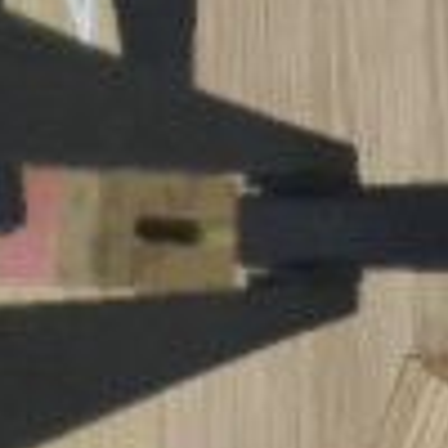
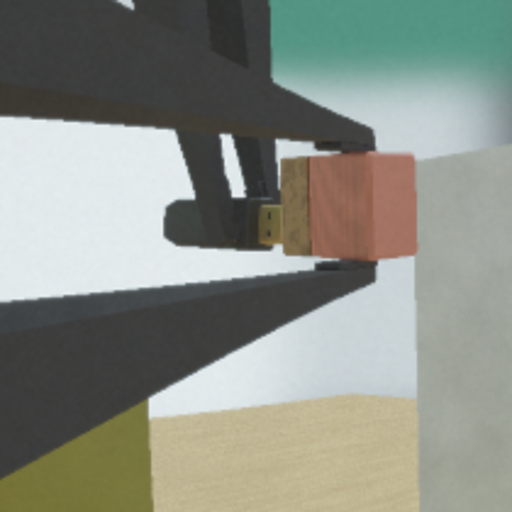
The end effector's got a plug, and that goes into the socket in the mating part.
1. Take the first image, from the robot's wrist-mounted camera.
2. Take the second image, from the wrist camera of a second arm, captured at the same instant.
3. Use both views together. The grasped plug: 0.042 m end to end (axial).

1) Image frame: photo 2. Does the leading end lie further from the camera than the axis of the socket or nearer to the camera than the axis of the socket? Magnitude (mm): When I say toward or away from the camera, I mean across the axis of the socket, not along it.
further, 0.1 mm

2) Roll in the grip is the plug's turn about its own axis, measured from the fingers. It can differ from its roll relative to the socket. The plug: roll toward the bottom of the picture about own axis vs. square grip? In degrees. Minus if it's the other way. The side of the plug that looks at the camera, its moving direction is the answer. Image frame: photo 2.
1

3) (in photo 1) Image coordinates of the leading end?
(235, 231)

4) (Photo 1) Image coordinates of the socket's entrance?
(168, 230)

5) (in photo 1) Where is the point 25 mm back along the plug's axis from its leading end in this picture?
(399, 228)

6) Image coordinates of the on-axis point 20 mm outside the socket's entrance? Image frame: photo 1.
(287, 227)

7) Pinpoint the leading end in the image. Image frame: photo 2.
(284, 225)

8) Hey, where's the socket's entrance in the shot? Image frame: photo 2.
(305, 205)

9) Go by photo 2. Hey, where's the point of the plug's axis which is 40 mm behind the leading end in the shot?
(177, 222)

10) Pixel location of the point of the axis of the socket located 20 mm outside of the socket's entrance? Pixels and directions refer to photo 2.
(243, 205)

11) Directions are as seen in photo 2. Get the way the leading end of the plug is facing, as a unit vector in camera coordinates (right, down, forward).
[0.71, 0.00, -0.71]

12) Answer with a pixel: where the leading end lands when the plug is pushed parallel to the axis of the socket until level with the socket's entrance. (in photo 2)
(305, 225)

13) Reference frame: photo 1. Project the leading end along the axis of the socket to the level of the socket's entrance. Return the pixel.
(199, 232)

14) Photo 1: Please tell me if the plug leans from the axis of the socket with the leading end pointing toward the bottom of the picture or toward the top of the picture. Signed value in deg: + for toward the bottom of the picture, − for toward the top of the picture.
0
